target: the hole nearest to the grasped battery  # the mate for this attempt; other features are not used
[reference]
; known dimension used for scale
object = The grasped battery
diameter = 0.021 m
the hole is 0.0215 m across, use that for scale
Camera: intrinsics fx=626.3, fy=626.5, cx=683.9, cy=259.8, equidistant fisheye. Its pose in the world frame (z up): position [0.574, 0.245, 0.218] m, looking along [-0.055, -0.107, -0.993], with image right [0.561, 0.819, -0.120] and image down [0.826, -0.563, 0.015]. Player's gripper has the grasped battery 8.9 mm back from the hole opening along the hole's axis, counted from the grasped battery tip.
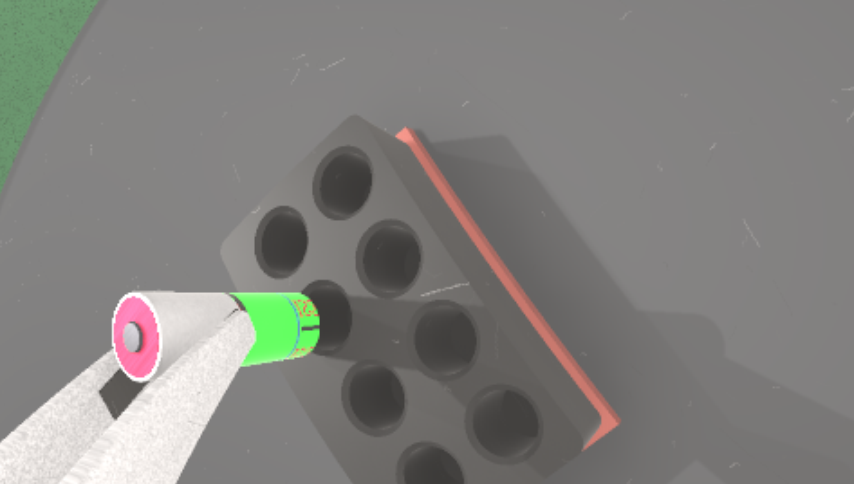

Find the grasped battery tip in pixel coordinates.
[295, 324]

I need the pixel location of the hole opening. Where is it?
[323, 317]

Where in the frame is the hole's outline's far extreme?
[298, 318]

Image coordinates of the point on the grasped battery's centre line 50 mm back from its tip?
[189, 333]

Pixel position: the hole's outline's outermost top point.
[321, 285]

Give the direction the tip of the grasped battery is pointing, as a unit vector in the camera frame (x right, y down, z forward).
[0.02, 0.04, 1.00]

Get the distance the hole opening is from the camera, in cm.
22.0 cm

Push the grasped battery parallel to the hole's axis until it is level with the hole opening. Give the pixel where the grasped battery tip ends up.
[310, 324]

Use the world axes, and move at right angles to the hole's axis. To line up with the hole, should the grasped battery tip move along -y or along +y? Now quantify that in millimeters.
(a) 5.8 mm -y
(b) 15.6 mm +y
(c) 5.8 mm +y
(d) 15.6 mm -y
c

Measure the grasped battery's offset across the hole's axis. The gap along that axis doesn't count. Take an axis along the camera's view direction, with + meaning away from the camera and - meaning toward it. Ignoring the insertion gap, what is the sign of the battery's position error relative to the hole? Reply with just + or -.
+

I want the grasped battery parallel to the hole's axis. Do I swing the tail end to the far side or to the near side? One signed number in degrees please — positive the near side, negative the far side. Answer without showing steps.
+1

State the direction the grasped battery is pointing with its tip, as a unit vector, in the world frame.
[-0.01, -0.12, -0.99]

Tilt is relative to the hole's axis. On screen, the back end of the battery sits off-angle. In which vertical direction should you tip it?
Up

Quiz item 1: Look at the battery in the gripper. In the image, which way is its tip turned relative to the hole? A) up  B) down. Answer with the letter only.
A

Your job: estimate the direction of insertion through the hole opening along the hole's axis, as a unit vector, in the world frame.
[0.01, -0.14, -0.99]
